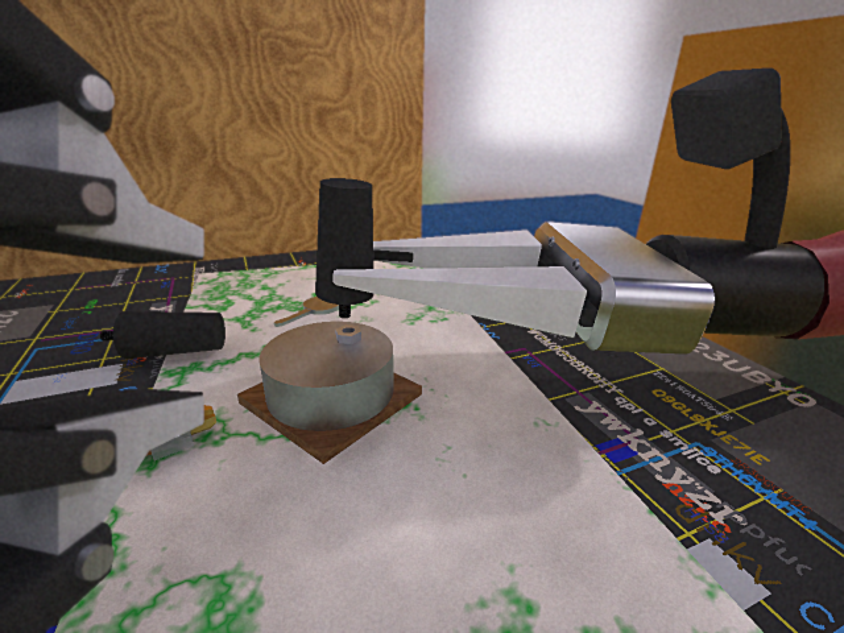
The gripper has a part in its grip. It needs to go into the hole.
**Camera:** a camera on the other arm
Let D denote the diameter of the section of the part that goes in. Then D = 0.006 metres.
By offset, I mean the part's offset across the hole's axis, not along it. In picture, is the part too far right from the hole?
No

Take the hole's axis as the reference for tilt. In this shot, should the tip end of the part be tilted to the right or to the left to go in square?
It should be tilted to the right.

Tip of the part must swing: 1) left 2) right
2

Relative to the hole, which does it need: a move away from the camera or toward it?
away

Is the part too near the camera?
Yes

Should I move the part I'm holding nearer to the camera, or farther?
I should move it farther.
